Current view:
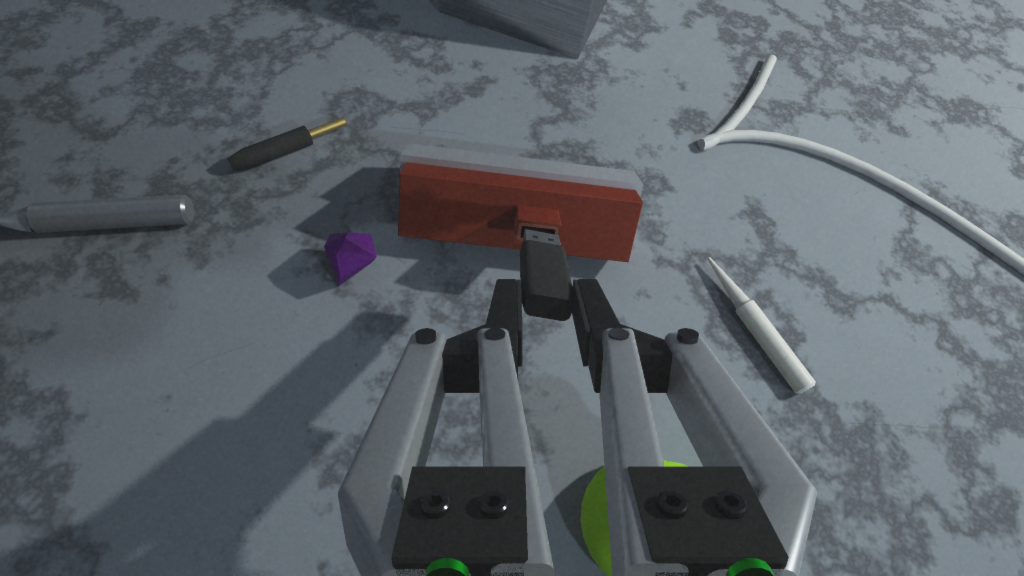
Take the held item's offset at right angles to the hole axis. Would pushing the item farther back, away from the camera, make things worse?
No

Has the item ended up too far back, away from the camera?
No

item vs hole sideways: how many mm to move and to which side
0.9 mm, left

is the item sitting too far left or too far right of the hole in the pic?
too far right

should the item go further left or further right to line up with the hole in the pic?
further left

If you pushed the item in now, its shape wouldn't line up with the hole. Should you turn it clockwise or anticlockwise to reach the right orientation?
Turn it anticlockwise.

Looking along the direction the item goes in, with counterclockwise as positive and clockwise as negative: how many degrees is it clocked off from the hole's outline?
-4°

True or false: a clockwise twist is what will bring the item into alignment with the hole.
False

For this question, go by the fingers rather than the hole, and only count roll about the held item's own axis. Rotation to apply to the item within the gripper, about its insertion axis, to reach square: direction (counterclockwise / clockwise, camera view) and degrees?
counterclockwise, 11°

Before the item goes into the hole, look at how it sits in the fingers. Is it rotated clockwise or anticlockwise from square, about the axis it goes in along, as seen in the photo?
It's rotated clockwise from square.
